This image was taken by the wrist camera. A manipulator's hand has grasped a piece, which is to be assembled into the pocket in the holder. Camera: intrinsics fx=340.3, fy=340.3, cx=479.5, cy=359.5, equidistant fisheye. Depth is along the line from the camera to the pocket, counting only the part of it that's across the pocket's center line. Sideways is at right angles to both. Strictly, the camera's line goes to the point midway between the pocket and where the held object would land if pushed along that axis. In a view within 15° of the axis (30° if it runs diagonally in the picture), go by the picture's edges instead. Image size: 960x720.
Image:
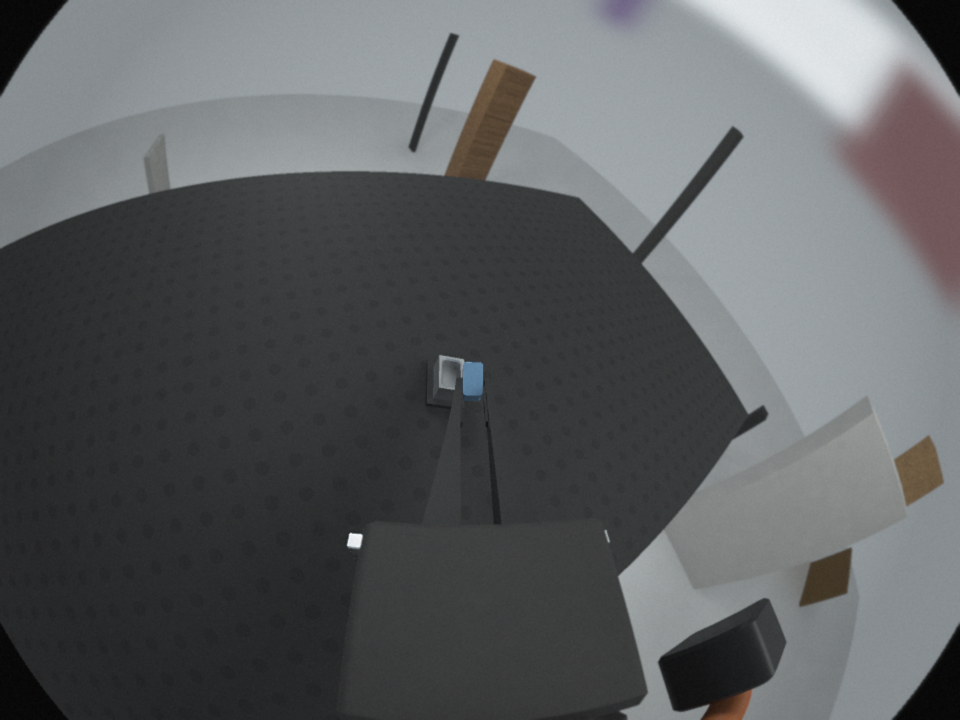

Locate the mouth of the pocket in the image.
[452, 372]
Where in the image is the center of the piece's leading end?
[471, 385]
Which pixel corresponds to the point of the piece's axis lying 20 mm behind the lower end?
[472, 379]
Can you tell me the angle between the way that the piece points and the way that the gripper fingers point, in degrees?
47°
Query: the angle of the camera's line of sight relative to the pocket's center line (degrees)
37°
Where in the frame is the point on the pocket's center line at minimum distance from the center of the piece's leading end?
[459, 360]
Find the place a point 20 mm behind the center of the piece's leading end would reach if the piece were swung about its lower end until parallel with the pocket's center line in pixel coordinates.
[483, 368]
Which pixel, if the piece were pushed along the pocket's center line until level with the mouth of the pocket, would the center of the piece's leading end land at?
[463, 397]
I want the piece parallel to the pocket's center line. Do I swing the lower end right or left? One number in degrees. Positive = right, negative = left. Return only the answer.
-6
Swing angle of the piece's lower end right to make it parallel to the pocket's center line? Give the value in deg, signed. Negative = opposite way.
-6
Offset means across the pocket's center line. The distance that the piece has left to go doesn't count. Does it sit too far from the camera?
No.
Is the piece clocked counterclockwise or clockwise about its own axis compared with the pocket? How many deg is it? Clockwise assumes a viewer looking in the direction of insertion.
counterclockwise, 1°
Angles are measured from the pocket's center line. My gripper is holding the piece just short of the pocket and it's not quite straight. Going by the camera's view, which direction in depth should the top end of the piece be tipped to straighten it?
Away from the camera
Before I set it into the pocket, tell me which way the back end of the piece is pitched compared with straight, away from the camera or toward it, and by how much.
Toward the camera by 27°
